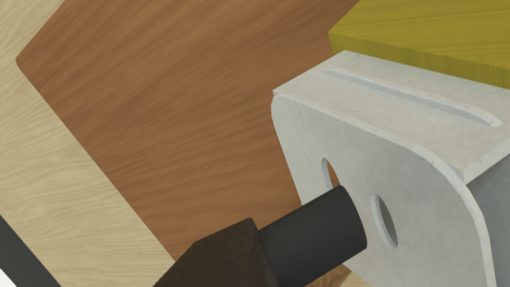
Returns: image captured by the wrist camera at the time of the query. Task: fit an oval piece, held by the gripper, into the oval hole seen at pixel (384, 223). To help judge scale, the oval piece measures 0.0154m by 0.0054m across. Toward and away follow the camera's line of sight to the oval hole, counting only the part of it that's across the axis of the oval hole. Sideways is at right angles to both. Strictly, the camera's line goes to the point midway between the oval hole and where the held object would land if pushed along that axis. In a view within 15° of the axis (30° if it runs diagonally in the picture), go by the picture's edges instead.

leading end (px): [354, 216]
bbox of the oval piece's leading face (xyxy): [341, 186, 367, 245]
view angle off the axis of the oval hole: 66°
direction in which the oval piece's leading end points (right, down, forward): [0.85, -0.43, 0.30]
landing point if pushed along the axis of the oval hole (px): [378, 199]
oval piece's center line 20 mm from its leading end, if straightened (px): [277, 268]
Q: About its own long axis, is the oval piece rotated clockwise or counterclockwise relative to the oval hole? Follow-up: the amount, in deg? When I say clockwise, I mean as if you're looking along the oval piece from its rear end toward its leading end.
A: counterclockwise, 16°
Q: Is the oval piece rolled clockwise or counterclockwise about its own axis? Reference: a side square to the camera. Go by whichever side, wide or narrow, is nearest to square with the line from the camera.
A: clockwise
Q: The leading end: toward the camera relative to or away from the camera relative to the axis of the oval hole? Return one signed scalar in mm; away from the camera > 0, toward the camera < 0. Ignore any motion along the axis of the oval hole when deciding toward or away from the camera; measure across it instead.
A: -5.0
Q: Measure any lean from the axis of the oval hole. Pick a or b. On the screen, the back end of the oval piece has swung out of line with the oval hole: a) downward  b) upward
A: b
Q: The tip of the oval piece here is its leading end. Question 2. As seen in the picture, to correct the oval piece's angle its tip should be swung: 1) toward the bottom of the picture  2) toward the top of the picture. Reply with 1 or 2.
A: 2
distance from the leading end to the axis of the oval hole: 7.0 mm
